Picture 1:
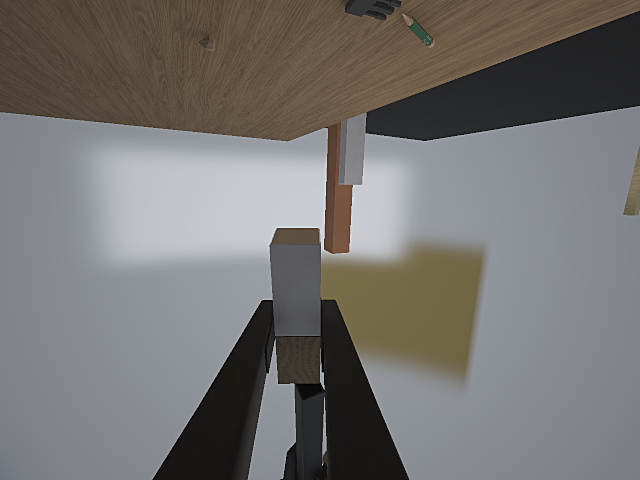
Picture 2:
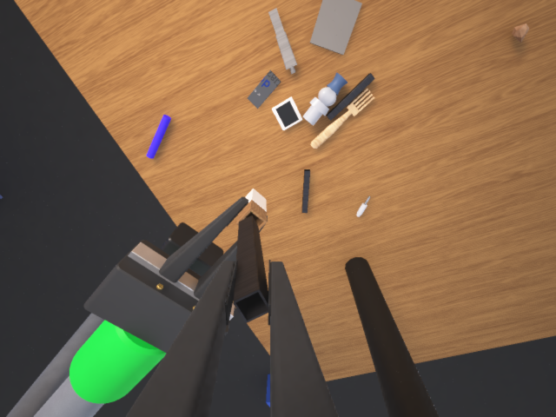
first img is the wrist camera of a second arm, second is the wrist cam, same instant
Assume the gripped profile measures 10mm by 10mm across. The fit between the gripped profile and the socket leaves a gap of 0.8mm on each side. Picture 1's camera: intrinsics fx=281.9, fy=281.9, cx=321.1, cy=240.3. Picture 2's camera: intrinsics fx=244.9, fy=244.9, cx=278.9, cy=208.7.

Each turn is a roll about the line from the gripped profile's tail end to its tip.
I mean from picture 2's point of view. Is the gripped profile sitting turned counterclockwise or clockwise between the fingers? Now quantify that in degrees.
Counterclockwise, 26.8°
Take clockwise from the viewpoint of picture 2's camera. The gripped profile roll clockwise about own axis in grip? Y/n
No
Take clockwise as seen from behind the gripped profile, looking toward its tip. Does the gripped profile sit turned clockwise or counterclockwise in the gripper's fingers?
Counterclockwise
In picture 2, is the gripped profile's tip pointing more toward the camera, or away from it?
Away
